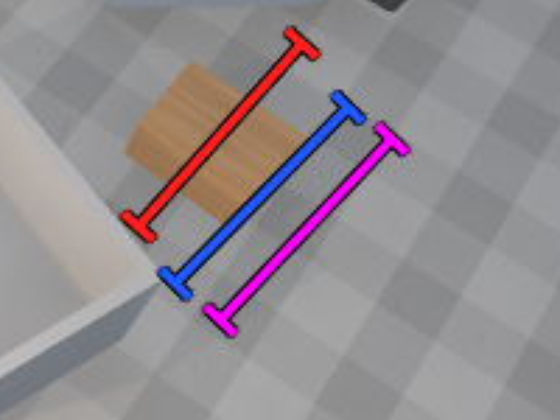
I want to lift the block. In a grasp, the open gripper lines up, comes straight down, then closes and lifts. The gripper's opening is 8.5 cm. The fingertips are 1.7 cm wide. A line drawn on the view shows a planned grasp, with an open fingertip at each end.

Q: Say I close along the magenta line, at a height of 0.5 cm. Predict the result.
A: The fingers miss it, and close on air.
